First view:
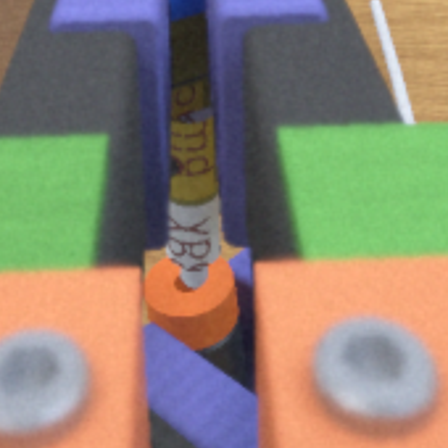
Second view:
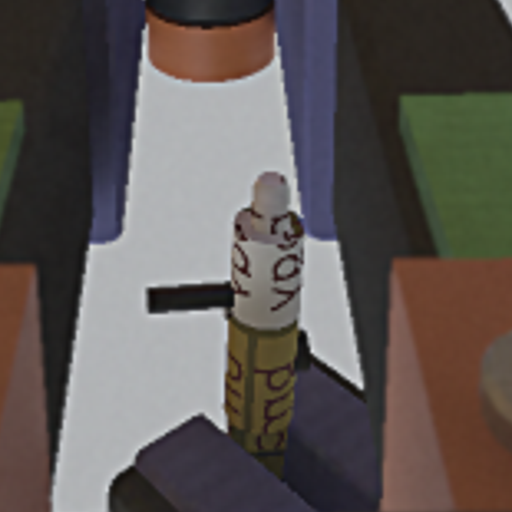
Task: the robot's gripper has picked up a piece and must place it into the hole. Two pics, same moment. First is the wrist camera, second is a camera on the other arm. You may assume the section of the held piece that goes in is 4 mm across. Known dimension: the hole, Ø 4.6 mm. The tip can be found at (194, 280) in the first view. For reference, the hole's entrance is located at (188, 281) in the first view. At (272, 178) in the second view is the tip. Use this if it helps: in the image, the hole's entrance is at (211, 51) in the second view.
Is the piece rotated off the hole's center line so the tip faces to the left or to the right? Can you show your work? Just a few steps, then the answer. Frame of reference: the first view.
Tip at (194, 280)
30 mm back along its center line: (187, 91)
If it were straight, that would be at (166, 92)
The difference has a component of 21.4 px to the right
At about 7.49 px/mm, that's 21.4 / 7.49 = 2.9 mm
Its rear end leans asin(2.9 / 30) = 6° that way, so its tip points to the left
So: Left
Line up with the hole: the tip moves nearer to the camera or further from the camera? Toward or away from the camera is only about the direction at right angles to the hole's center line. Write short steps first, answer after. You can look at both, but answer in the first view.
The first view: tip at (194, 280), hole at (188, 281)
The second view: tip at (272, 178), hole at (211, 51)
Let g be the gap along the axis, d the offset away from the first view's camera, and s the offset to the right in the first view
s ≈ 1.0 mm
In the first view it looks 0.0 mm out along the axis: 0.77 g + 0.64 d = 0.0
In the second view it looks 13.3 mm out along the axis: 0.89 g - 0.37 d + 0.27 s = 13.3
Solving: g = 9.8 mm, d = -11.7 mm
So: Further
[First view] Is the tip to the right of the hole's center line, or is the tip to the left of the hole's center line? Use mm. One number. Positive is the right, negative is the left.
1.0
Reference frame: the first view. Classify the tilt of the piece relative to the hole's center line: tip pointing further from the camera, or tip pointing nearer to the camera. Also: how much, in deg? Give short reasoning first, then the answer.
Tip at (194, 280)
30 mm back along its center line: (187, 91)
If it were straight, that would be at (166, 92)
The difference has a component of 1.7 px nearer to the camera
At about 3.73 px/mm, that's 1.7 / 3.73 = 0.5 mm
Its rear end leans asin(0.5 / 30) = 1° that way, so its tip points further from the camera
So: 1° further
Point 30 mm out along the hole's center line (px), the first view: (162, 113)
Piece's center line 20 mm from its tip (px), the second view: (261, 347)
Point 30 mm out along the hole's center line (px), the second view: (216, 280)
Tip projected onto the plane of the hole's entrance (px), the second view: (271, 94)
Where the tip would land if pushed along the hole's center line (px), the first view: (203, 337)
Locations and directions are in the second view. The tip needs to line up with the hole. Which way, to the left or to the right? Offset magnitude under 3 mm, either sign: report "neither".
Left
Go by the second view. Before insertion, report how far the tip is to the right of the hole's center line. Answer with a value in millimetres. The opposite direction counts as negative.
6.4
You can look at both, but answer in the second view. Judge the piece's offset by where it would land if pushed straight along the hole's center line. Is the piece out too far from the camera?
No
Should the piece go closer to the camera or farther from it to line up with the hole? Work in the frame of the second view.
Farther
